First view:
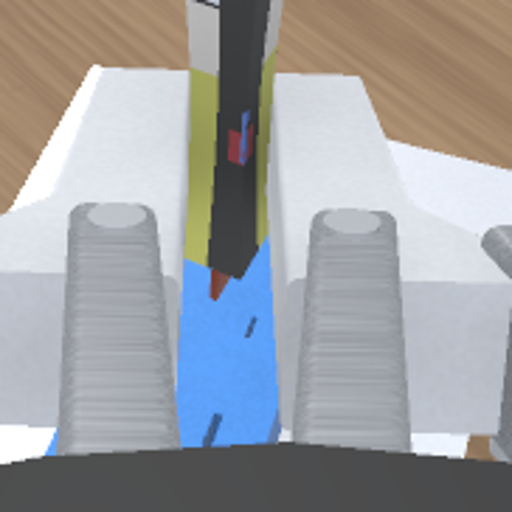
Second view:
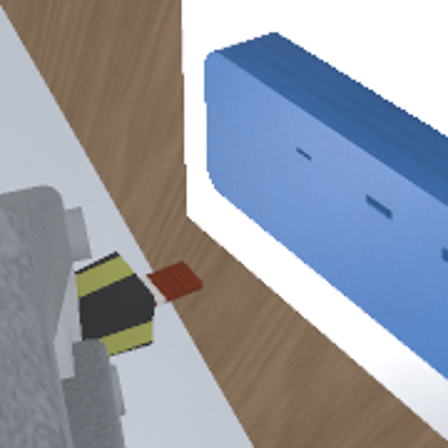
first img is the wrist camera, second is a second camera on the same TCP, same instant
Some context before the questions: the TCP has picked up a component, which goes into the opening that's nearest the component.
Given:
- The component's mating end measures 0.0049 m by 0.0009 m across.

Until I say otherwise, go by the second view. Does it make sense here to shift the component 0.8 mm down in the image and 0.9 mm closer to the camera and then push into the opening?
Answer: Not yet. Twist the component 7.6 deg counterclockwise, as seen from its back end. Then make that move, and guide it straight in.
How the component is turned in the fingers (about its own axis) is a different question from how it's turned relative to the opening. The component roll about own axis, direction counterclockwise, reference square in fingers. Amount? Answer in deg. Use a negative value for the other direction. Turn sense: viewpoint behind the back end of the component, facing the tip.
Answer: -24.8
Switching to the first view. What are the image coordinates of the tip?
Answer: [222, 285]
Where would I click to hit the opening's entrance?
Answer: [212, 430]
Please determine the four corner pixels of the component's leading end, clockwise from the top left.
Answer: [227, 268], [234, 271], [216, 302], [209, 299]
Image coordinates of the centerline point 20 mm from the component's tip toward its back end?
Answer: [228, 167]
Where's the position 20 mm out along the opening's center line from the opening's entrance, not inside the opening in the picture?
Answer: [216, 335]
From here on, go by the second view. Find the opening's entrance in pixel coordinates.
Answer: [378, 207]
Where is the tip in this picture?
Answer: [193, 274]
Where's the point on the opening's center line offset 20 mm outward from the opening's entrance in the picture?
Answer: [253, 257]
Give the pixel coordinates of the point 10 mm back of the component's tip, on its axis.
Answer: [123, 301]
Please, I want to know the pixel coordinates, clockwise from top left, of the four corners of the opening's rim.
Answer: [366, 195], [391, 212], [391, 219], [366, 201]
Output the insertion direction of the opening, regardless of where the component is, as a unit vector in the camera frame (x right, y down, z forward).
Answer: [0.87, -0.31, 0.38]
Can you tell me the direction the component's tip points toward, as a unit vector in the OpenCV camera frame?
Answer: [0.87, -0.31, 0.38]
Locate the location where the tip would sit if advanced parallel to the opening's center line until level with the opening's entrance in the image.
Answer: [373, 203]
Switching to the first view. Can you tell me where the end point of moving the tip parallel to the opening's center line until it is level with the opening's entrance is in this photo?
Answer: [215, 422]
